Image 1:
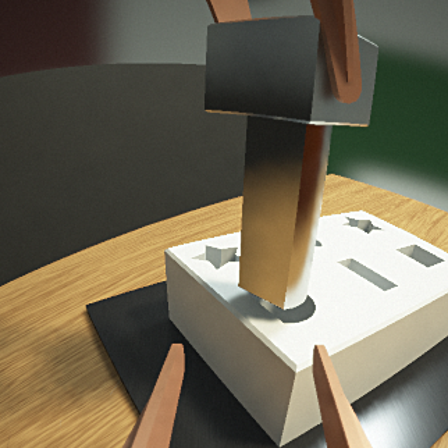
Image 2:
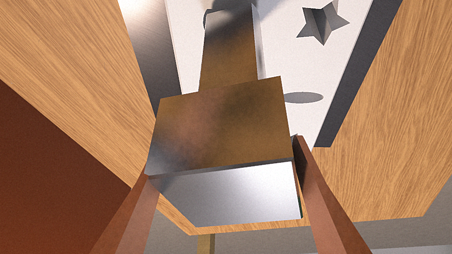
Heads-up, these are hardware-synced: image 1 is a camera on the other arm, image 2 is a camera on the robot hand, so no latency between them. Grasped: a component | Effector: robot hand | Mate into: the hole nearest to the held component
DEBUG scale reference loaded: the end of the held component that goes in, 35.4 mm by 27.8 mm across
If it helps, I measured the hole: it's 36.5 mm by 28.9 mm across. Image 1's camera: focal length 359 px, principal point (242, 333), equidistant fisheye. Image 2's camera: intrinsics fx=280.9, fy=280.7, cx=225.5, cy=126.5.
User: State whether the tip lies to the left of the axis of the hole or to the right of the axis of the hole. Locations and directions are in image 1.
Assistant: left

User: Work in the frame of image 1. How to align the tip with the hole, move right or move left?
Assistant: right

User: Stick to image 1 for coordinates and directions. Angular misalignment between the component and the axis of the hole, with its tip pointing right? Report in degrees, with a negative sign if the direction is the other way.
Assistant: 0.0

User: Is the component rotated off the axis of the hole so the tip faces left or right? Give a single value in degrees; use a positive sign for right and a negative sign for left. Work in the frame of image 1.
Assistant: 0.0

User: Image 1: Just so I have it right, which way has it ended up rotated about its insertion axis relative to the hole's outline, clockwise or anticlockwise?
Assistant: Anticlockwise

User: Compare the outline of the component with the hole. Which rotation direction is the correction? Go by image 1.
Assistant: Clockwise
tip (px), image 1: (272, 291)
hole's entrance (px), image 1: (281, 302)
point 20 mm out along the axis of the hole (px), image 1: (286, 269)
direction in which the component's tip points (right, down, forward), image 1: [-0.05, 0.78, 0.62]
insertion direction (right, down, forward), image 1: [-0.05, 0.78, 0.62]
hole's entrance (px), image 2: (229, 23)
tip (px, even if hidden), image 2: (232, 21)
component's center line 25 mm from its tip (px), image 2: (232, 44)
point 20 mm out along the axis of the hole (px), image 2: (229, 40)
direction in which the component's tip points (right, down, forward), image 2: [0.01, -0.78, 0.62]
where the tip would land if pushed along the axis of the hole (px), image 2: (232, 15)
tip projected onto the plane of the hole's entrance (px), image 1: (270, 303)
